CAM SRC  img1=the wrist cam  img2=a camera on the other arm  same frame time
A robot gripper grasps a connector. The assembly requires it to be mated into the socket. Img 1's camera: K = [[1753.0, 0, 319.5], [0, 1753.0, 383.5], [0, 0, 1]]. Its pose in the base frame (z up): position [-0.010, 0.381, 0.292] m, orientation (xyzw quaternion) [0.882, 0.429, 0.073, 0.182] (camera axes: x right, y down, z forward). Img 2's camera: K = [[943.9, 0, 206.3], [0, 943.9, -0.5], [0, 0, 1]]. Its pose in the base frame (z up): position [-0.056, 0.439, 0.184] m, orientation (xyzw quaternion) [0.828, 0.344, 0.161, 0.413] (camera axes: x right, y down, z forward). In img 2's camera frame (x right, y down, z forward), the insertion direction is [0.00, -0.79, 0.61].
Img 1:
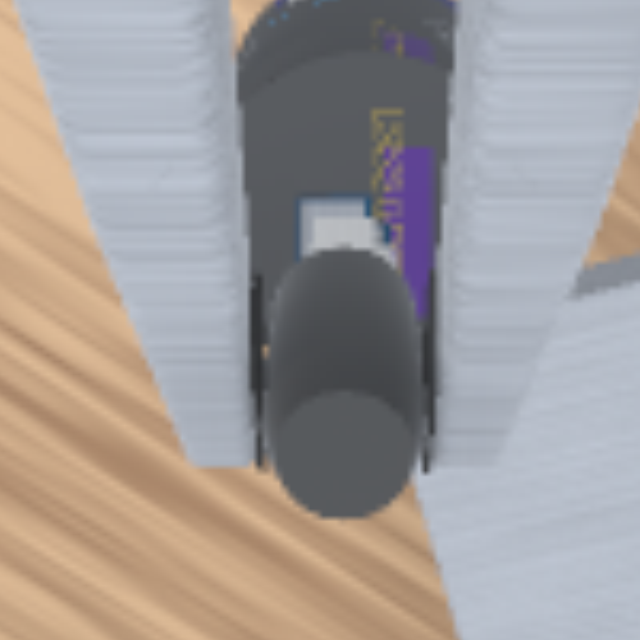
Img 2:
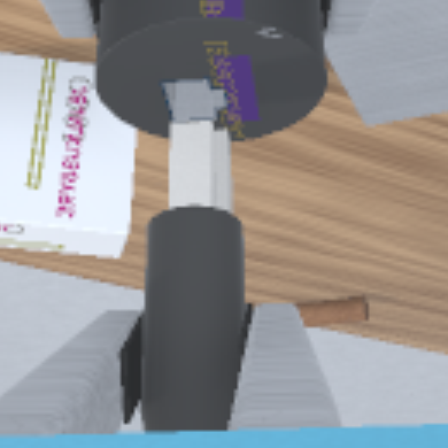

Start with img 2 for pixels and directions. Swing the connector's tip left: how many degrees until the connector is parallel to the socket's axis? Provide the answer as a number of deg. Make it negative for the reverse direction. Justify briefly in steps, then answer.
Tip at (195, 137)
30 mm back along its center line: (194, 323)
If it were straight, that would be at (194, 321)
The difference has a component of 0.8 px right
At about 6.95 px/mm, that's 0.8 / 6.95 = 0.1 mm
Its back end leans asin(0.1 / 30) = 0° that way
So: 0
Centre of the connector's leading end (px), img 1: (343, 265)
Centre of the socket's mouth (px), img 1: (333, 252)
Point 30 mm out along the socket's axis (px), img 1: (331, 347)
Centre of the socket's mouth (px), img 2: (190, 100)
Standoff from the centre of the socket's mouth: 7.8 mm
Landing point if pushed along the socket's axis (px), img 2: (196, 97)
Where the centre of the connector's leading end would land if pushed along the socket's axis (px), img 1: (343, 244)
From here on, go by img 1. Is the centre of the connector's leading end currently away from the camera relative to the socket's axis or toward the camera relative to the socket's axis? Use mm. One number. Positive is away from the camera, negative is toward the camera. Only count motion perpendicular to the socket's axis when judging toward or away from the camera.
-1.0
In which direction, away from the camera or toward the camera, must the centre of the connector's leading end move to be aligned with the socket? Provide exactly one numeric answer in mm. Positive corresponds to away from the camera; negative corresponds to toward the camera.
1.0
